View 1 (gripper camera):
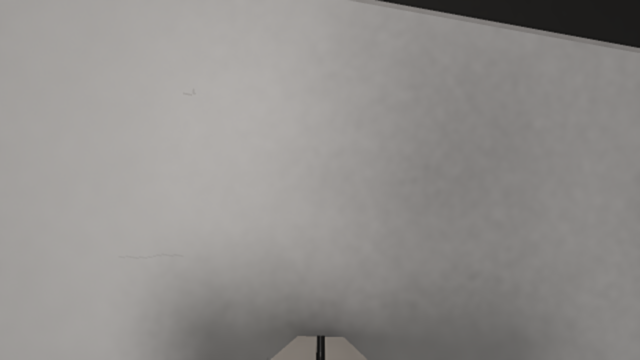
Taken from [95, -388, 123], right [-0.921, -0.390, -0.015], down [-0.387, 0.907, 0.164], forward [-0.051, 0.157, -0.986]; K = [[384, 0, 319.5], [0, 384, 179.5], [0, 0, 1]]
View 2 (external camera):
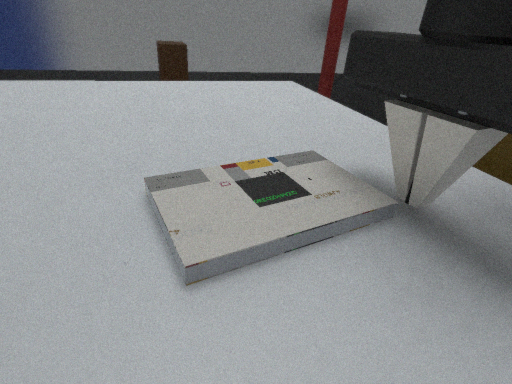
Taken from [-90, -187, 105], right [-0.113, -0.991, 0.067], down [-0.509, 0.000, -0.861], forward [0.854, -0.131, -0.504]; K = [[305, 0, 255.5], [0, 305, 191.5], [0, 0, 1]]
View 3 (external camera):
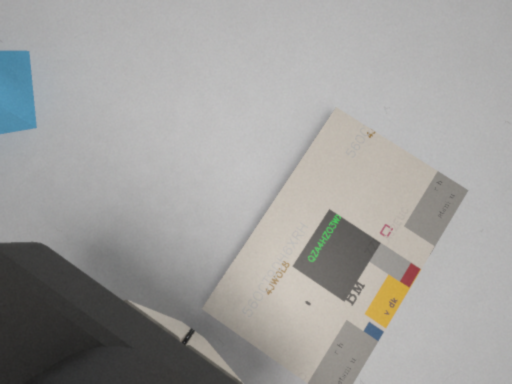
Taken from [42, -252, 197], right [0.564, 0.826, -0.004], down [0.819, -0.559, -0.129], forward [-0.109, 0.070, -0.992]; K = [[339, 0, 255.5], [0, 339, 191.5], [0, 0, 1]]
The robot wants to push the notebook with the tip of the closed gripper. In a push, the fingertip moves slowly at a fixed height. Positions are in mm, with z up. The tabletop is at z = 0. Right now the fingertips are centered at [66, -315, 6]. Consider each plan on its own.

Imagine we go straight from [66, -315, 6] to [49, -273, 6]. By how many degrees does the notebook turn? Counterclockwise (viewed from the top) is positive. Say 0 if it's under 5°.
-11

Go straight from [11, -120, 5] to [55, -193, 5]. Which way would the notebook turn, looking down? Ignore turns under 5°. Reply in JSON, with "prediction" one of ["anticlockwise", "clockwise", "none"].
{"prediction": "none"}

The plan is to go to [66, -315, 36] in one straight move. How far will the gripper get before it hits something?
All the way

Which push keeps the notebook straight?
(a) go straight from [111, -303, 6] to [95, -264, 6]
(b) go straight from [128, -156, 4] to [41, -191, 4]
(a)

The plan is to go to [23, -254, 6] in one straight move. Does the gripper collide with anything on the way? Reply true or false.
true

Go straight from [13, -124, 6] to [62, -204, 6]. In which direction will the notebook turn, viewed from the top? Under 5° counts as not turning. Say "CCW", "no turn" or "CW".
no turn

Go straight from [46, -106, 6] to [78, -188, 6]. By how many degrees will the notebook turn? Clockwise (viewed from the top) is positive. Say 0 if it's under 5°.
6

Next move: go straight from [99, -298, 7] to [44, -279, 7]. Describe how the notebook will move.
It slides, and turns clockwise by about 25° (seen from above).

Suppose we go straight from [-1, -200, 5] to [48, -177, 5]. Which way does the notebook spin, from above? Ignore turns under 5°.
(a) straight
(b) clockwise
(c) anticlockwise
b

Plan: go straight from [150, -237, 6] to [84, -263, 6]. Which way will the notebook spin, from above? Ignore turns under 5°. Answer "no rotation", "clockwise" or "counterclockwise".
clockwise

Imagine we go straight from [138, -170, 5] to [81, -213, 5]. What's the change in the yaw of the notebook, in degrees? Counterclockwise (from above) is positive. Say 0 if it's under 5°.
0
